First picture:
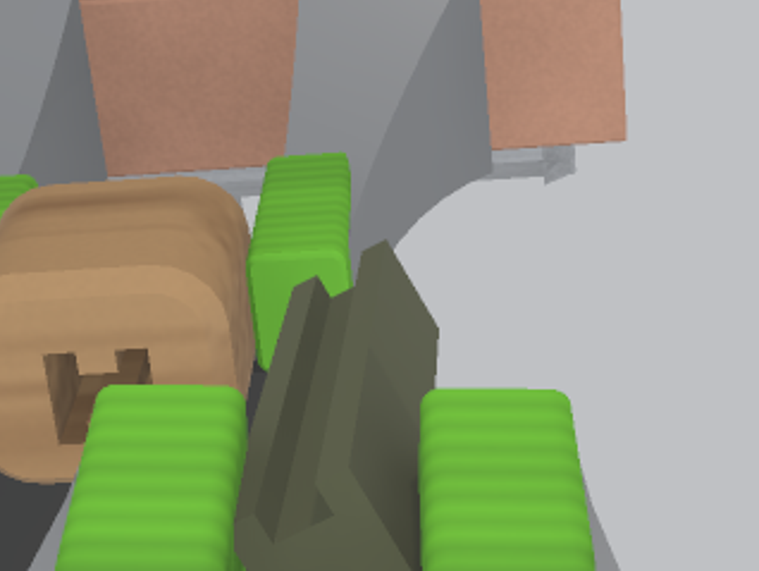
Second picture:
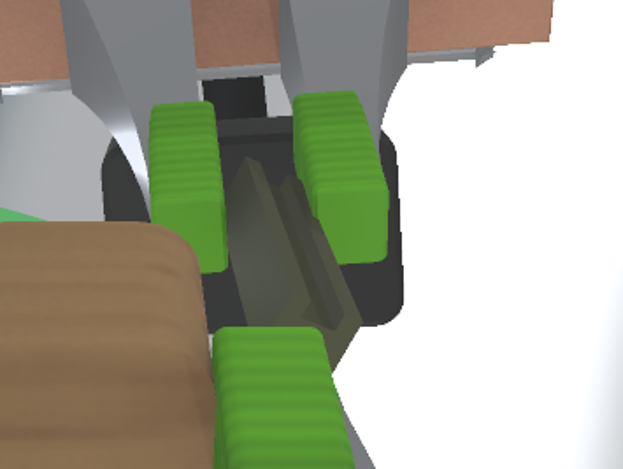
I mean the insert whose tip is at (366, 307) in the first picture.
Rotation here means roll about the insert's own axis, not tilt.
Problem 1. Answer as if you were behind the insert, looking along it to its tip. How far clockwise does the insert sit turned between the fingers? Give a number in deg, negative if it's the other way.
-30
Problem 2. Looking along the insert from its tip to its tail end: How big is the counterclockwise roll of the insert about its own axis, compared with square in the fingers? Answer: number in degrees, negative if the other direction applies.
-30
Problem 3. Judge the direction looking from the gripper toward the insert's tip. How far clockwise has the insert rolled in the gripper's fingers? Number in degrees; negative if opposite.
-30
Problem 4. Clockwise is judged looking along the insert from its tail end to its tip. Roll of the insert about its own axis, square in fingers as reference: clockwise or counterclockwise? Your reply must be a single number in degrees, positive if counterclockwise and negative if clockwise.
+30
